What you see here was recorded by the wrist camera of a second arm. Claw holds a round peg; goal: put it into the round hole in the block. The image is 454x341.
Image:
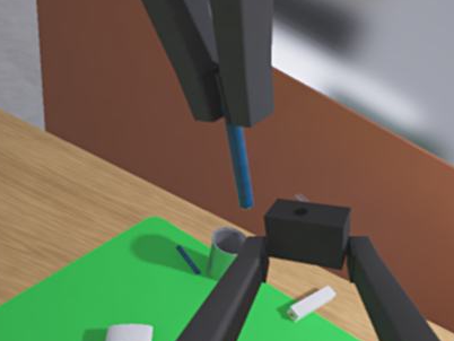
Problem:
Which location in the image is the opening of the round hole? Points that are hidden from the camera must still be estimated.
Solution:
[300, 211]
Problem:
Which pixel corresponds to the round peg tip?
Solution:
[246, 206]
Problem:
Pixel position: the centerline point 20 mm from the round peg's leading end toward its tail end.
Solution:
[239, 163]
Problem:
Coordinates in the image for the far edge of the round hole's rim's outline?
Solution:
[299, 207]
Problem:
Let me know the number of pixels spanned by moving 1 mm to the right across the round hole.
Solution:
2.2
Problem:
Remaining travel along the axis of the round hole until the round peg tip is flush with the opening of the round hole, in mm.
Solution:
4.5 mm
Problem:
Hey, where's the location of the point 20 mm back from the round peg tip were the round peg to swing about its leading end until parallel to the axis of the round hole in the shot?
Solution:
[239, 163]
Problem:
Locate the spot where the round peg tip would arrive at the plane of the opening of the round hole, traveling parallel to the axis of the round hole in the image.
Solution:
[248, 215]
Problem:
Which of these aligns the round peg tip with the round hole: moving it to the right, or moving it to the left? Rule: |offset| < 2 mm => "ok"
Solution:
right
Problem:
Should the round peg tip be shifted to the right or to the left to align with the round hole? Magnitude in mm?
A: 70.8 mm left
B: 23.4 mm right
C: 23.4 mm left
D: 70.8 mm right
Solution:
B
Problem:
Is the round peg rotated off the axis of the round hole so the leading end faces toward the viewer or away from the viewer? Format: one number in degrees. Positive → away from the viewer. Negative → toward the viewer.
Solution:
0
